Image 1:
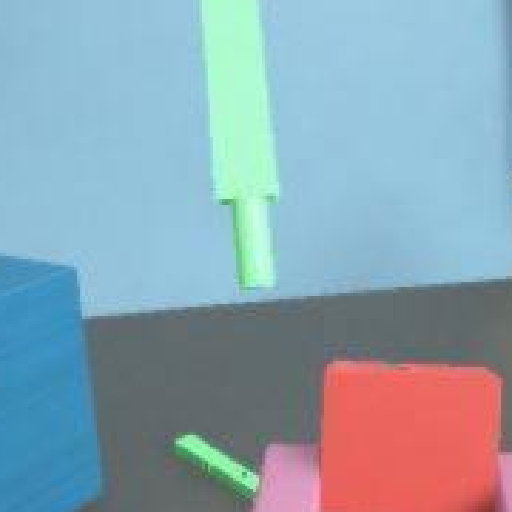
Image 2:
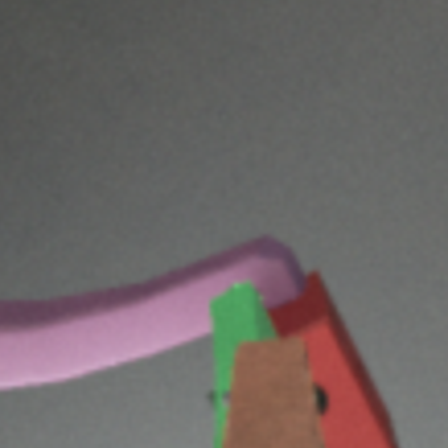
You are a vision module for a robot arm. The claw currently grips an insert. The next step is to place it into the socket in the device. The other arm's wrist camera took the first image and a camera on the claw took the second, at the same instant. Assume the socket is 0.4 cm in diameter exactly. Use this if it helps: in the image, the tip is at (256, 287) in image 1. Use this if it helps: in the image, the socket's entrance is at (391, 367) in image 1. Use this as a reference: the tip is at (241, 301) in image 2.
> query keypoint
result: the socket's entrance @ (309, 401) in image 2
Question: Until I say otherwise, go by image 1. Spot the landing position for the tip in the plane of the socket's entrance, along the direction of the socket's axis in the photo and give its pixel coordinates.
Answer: (253, 361)

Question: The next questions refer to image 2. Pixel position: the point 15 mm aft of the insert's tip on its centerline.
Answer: (245, 333)

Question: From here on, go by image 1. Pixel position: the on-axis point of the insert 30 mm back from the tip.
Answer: (230, 13)

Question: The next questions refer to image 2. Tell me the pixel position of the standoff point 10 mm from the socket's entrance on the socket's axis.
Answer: (316, 441)

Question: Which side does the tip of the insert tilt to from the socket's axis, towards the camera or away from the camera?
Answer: away

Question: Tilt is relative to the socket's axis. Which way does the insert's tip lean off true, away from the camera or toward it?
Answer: Away

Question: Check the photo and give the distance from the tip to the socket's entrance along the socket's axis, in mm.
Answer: 8.1 mm

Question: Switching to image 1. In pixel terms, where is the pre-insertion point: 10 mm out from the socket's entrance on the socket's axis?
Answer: (395, 276)

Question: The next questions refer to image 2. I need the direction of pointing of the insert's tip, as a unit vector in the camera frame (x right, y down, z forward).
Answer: [-0.02, 0.05, 1.00]

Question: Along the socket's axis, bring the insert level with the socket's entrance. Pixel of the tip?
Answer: (239, 275)

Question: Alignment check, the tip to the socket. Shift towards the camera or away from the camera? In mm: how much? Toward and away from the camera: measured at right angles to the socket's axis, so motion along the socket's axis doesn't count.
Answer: away, 14.1 mm

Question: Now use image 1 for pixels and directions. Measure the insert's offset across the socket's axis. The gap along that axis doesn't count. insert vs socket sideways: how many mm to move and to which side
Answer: 15.1 mm, right

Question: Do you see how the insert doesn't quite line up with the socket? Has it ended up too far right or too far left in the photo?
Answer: It's ended up too far left.
